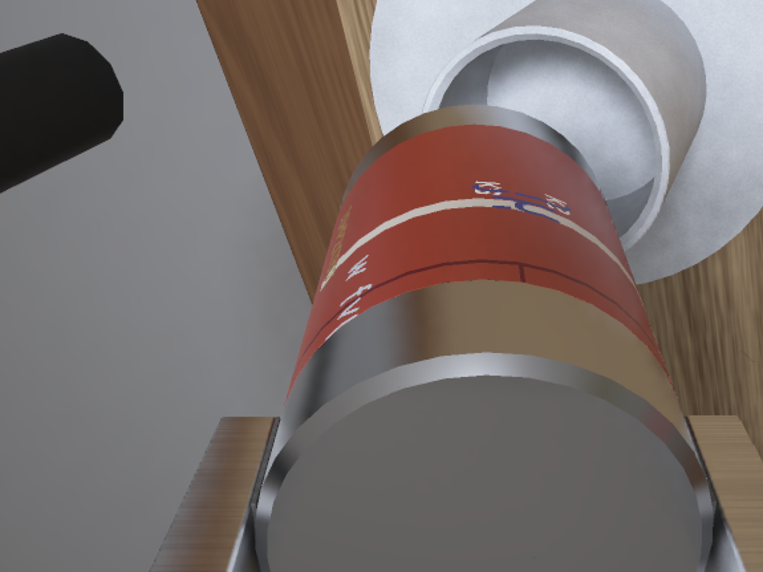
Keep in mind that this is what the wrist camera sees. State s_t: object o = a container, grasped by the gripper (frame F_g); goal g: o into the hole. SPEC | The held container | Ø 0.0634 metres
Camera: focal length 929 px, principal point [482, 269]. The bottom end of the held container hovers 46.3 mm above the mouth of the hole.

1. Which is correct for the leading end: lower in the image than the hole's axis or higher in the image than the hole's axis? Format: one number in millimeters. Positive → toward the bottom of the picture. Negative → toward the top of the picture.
2
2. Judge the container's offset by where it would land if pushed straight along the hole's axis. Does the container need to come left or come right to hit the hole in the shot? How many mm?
Right, 2 mm
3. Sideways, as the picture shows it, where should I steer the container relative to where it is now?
Further right
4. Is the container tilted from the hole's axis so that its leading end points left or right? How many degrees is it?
Left, 21 degrees
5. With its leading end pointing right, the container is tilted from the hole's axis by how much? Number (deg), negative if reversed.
-21
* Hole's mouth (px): [538, 158]
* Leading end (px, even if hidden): [473, 230]
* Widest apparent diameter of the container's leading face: 248 px
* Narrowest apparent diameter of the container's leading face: 225 px
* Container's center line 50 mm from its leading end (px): [477, 341]
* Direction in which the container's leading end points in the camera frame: [-0.02, -0.46, 0.89]
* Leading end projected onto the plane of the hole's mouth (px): [531, 164]
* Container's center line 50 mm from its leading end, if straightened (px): [383, 334]
